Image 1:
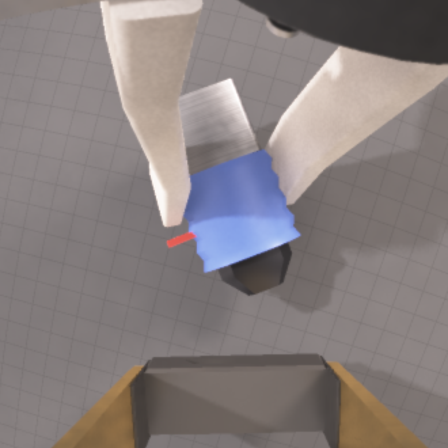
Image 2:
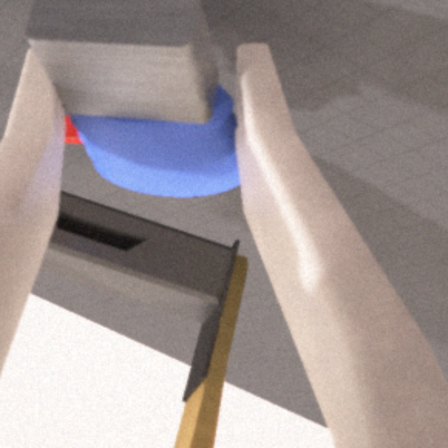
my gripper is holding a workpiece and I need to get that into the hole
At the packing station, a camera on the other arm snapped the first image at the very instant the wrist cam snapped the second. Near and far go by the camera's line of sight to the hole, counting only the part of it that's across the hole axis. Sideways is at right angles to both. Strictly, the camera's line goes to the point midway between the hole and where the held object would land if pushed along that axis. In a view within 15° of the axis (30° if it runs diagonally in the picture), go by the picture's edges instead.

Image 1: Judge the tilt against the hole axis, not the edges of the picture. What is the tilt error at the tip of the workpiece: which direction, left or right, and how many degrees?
Right, 20°

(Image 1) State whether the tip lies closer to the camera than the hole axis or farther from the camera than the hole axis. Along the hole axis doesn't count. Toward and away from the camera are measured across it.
Farther

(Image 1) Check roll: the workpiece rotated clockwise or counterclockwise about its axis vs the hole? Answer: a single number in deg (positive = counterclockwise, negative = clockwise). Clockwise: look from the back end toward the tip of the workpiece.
6
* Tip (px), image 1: (266, 289)
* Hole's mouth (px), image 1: (221, 361)
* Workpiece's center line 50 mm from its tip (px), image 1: (209, 142)
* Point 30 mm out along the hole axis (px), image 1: (219, 266)
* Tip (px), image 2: (179, 190)
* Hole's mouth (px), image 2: (95, 231)
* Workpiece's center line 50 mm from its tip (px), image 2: (132, 68)
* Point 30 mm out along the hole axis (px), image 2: (107, 188)
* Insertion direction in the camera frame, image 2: [-0.13, 0.42, 0.90]
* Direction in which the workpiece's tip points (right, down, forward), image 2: [0.19, 0.51, 0.84]
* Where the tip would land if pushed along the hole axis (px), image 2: (165, 220)
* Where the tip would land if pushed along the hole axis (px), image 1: (267, 352)
